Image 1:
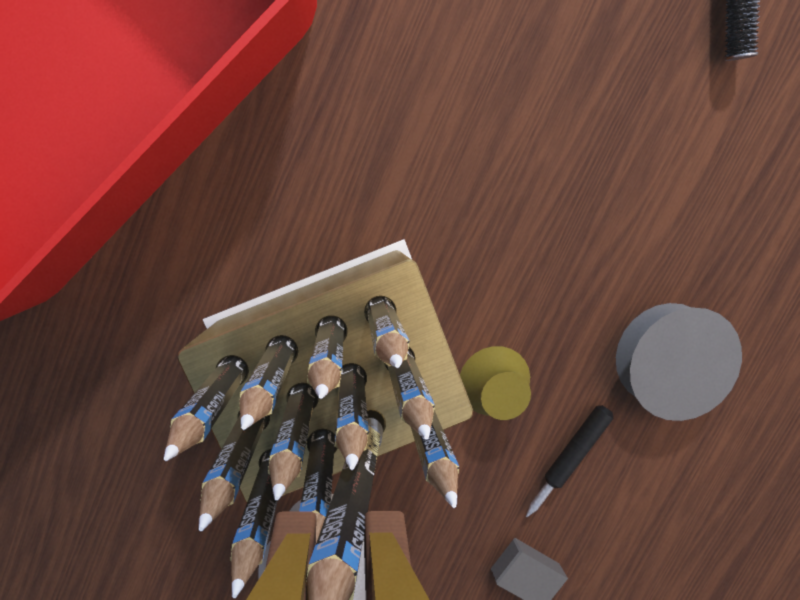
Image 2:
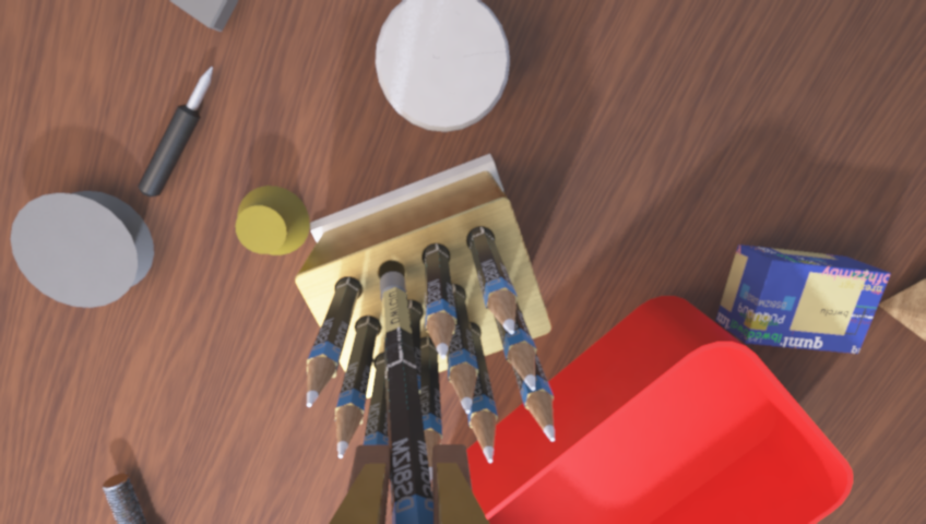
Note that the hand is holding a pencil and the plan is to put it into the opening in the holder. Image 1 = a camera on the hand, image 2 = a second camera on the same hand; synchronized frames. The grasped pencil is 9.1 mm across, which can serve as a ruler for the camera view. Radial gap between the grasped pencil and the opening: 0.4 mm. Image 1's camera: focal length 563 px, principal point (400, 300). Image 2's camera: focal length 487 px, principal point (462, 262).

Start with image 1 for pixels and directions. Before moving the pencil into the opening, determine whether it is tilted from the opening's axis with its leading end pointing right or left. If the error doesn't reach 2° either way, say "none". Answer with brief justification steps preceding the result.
Leading end at (369, 430)
50 mm back along its center line: (356, 482)
If it were straight, that would be at (376, 507)
The difference has a component of 17.6 px left
At about 4.11 px/mm, that's 17.6 / 4.11 = 4.3 mm
Its tail end leans asin(4.3 / 50) = 5° that way, so its leading end points right
So: Right
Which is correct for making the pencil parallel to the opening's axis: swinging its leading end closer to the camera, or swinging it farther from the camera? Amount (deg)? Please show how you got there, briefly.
Leading end at (369, 430)
50 mm back along its center line: (356, 482)
If it were straight, that would be at (376, 507)
The difference has a component of 26.4 px closer to the camera
At about 3.82 px/mm, that's 26.4 / 3.82 = 6.9 mm
Its tail end leans asin(6.9 / 50) = 8° that way, so its leading end points farther from the camera
So: 8° closer
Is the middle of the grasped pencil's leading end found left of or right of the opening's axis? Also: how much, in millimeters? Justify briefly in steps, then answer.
Leading end at (369, 430), opening at (370, 424)
Gap along the axis ≈ 6.8 mm
Pushed straight in, it lands at (368, 423)
Its miss has a component of 1.7 px left
Scale that way ≈ 2.91 px/mm
Offset = 1.7 / 2.91 = 0.6 mm
So: 0.6 mm left
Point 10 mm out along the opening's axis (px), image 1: (371, 435)
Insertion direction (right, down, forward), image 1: [-0.09, -0.15, 0.98]
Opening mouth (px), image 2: (392, 273)
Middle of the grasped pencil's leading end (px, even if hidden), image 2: (392, 281)
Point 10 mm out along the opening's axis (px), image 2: (390, 283)
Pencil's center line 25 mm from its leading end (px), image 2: (396, 321)
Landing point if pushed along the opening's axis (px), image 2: (393, 273)
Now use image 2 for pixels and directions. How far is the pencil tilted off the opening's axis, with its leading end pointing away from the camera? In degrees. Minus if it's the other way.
-7
